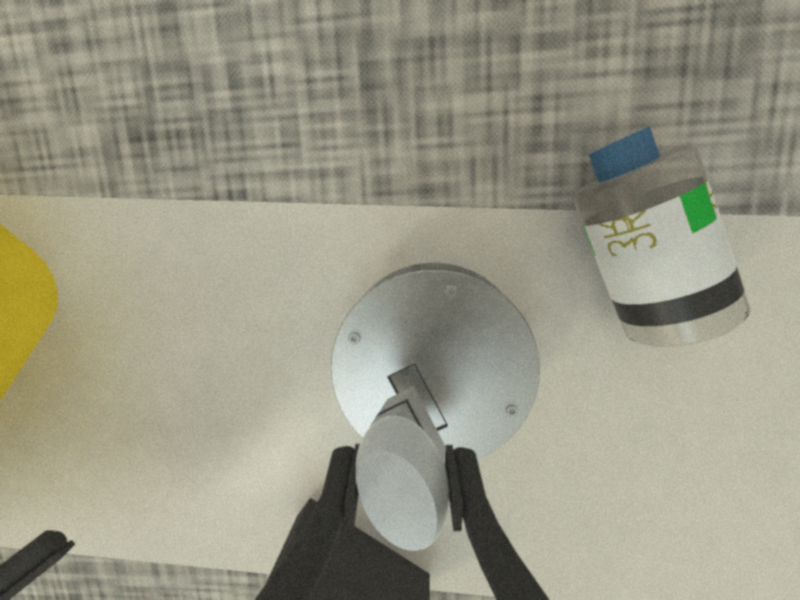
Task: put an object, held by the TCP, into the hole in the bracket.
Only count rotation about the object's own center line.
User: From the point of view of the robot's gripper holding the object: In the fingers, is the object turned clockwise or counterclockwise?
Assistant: counterclockwise

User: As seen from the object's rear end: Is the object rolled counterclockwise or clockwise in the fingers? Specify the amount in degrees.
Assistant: counterclockwise, 29°

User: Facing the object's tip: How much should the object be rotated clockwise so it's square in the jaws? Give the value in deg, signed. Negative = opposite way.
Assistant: -29
